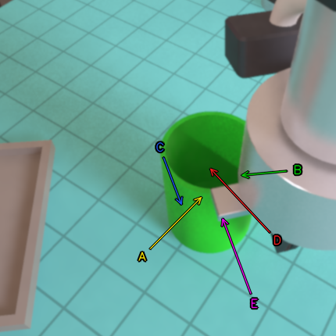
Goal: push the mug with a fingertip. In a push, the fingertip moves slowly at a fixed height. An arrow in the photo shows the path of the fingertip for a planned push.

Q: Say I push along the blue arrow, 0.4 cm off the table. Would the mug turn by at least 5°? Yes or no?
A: Yes
